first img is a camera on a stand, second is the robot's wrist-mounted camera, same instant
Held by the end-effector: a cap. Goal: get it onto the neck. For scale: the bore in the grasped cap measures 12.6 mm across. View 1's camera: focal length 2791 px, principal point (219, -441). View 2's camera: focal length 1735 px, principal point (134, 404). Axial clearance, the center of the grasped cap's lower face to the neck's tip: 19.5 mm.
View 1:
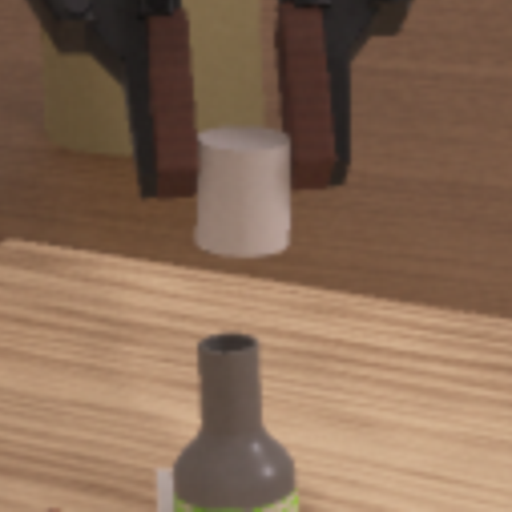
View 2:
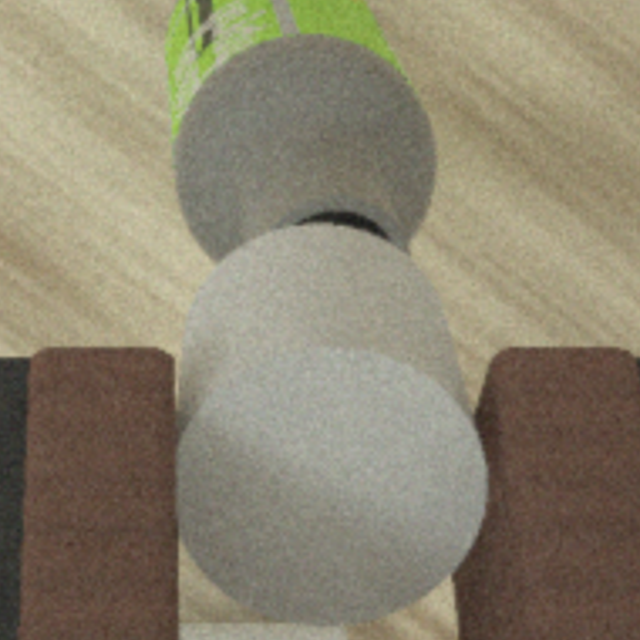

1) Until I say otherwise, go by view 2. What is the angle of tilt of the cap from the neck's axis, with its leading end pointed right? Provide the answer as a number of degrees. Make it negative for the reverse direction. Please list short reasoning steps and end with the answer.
Leading end at (314, 348)
20 mm back along its center line: (327, 491)
If it were straight, that would be at (348, 490)
The difference has a component of 20.5 px left
At about 18.09 px/mm, that's 20.5 / 18.09 = 1.1 mm
Its back end leans asin(1.1 / 20) = 3° that way, so its leading end points right
Answer: 3

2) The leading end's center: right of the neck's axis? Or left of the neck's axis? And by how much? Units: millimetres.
2.8 mm left

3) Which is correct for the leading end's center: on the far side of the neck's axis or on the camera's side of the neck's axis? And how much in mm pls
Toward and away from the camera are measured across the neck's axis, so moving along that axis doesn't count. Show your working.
View 2: leading end at (314, 348), neck at (334, 270)
View 1: leading end at (242, 243), neck at (228, 342)
Let g be the gap along the axis, d the offset away from view 2's camera, and s the offset to the right in view 2
s ≈ -2.8 mm
In view 2 it looks 4.6 mm out along the axis: 0.37 g + 0.93 d + 0.03 s = 4.6
In view 1 it looks 17.9 mm out along the axis: 0.94 g + 0.31 d - 0.11 s = 17.9
Solving: g = 19.6 mm, d = -2.8 mm
Answer: 2.8 mm to the camera's side

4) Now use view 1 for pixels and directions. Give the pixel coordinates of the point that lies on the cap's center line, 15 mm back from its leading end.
(243, 165)

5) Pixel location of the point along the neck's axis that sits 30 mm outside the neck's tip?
(221, 187)

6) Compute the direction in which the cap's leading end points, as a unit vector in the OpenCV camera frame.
[-0.01, 1.00, 0.05]

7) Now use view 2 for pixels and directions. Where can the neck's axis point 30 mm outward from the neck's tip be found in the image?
(385, 444)

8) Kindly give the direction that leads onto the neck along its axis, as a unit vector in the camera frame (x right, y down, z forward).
[0.00, -0.42, 0.91]

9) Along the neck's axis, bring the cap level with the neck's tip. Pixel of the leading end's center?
(290, 247)

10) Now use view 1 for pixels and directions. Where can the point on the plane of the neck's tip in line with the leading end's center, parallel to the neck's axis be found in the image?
(246, 345)

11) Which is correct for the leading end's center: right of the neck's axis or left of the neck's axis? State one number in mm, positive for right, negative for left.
3.5

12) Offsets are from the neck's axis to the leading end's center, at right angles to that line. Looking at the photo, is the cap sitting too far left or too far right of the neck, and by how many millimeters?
Too far right, 3.5 mm
